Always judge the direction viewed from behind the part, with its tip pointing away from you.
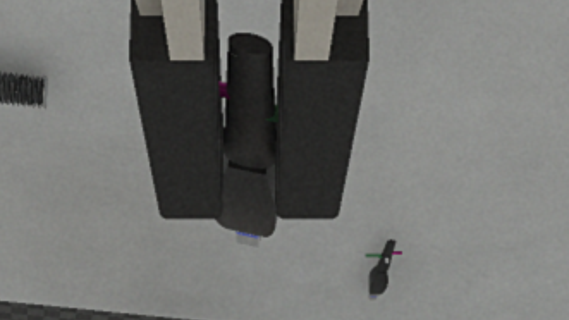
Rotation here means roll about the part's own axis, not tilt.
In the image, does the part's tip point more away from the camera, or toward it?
Away

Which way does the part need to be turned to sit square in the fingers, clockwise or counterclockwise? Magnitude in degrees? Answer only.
Counterclockwise, 12 degrees
